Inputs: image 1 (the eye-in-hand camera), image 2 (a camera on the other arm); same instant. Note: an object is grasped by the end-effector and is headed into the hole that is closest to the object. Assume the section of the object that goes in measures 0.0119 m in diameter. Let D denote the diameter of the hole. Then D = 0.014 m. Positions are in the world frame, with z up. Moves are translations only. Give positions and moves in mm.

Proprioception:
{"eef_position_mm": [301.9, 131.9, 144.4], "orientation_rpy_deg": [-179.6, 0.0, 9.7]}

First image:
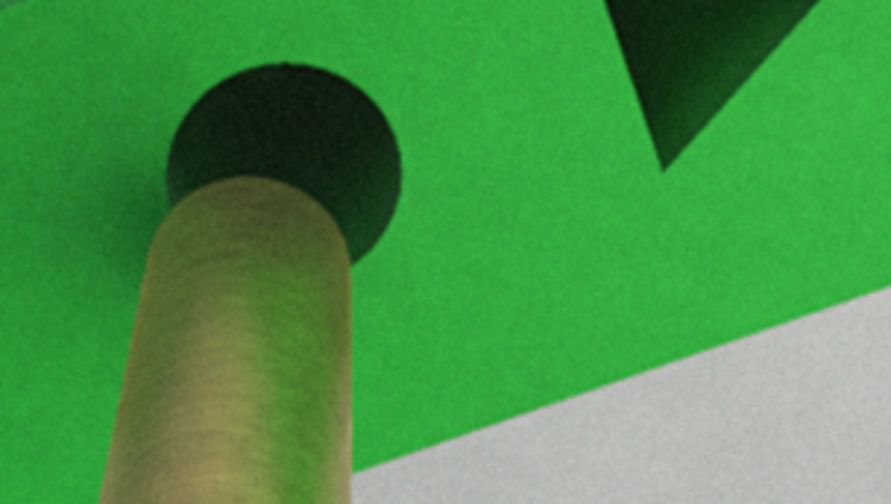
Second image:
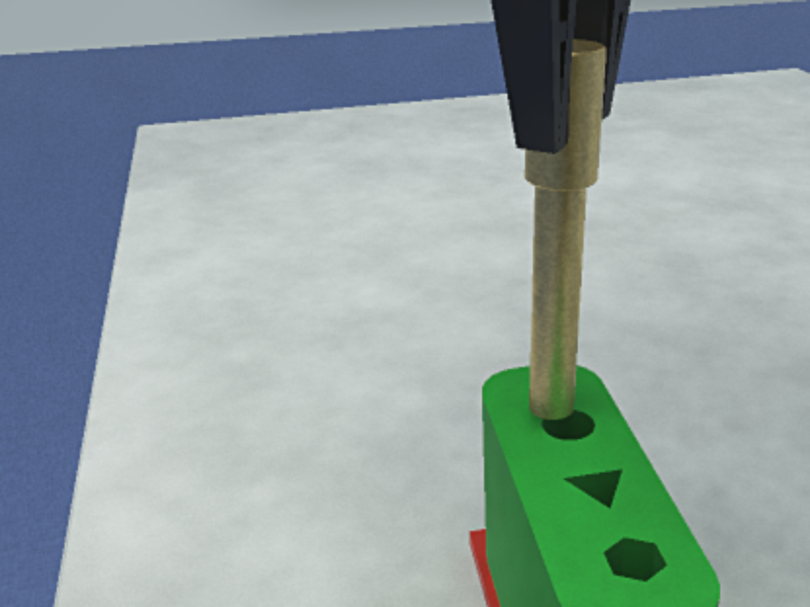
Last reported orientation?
[-179.6, 0.0, 9.7]
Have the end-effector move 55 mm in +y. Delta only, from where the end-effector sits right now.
[0.0, 55.0, 0.0]
